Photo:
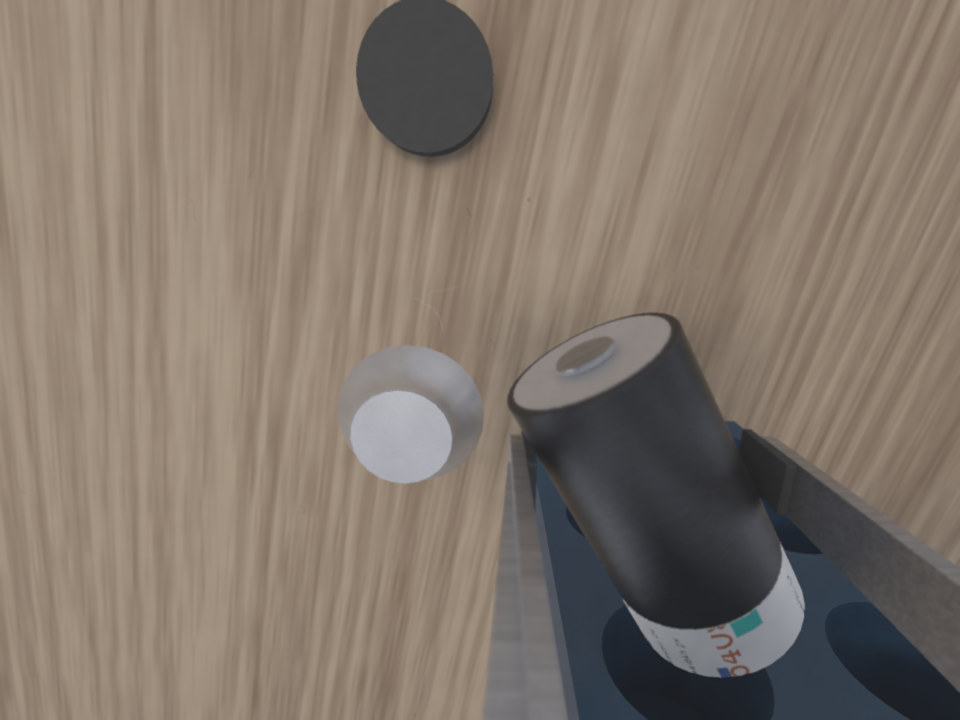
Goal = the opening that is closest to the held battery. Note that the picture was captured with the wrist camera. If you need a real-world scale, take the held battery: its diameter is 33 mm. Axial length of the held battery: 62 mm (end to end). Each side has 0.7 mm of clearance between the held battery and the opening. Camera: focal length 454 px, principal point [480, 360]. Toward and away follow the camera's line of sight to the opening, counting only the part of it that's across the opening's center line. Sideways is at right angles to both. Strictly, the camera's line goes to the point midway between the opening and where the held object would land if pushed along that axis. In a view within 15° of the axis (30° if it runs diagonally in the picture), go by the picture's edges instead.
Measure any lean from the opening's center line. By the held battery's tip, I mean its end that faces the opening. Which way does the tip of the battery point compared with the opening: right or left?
Right
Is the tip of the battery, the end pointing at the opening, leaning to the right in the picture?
Yes
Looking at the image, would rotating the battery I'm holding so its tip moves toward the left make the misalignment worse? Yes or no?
No
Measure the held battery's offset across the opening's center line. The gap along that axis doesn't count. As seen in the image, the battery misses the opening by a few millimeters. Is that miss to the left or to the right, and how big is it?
To the right, 3.7 mm
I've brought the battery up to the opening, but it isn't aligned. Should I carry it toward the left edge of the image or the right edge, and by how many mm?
The left edge, 3.7 mm
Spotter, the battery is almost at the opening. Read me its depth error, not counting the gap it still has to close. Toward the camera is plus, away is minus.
-3.7 mm
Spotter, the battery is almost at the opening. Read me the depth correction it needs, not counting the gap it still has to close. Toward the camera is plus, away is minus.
+3.7 mm
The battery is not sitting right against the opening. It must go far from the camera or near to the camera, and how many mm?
Near to the camera, by 3.7 mm.
